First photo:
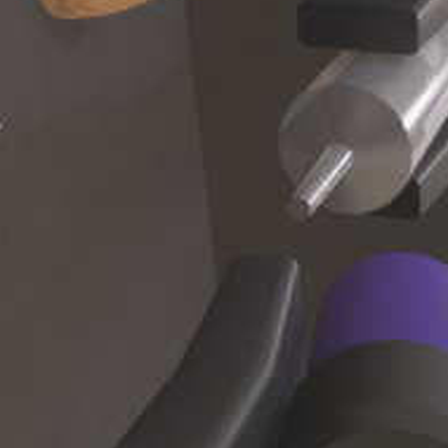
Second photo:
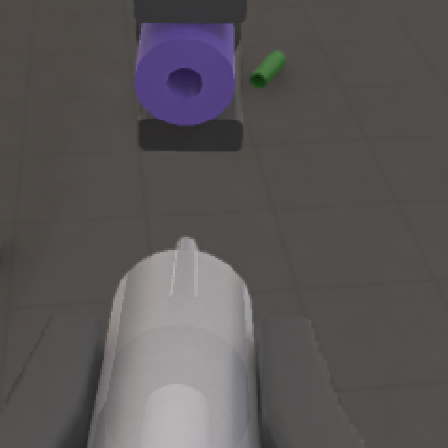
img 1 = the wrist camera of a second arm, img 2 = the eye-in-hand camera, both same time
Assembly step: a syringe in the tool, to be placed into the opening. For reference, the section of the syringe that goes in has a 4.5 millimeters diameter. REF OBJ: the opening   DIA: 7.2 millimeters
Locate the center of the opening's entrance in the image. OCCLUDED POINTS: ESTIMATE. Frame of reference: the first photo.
(400, 328)
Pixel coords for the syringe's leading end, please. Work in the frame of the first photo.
(298, 209)
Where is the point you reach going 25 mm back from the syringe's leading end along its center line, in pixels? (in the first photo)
(348, 144)
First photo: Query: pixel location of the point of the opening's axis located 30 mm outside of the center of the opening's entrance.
(406, 220)
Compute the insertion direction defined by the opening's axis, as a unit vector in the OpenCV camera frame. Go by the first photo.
[-0.01, 0.28, -0.96]
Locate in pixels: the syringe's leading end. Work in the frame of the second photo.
(186, 246)
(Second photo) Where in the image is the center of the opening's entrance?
(184, 83)
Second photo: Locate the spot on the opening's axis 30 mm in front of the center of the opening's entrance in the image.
(179, 172)
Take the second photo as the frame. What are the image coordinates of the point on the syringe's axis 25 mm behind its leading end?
(182, 319)
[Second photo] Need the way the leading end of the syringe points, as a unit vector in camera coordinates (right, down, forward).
[0.00, -0.37, 0.93]
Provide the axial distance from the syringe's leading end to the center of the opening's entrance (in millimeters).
31.6
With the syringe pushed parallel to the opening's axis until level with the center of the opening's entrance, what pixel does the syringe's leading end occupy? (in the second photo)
(191, 147)
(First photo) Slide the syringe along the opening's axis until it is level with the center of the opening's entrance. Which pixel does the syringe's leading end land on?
(270, 320)
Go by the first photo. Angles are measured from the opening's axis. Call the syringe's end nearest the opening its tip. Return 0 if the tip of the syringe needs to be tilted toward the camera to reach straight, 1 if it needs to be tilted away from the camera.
0
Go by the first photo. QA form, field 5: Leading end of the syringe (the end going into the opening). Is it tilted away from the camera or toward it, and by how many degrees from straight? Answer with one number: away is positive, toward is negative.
3°
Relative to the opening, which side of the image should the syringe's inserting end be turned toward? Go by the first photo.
Right
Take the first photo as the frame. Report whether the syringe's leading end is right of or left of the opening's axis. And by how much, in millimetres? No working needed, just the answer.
15.4 mm left
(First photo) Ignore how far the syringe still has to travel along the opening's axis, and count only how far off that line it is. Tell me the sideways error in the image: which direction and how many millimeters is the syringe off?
Left, 15.4 mm
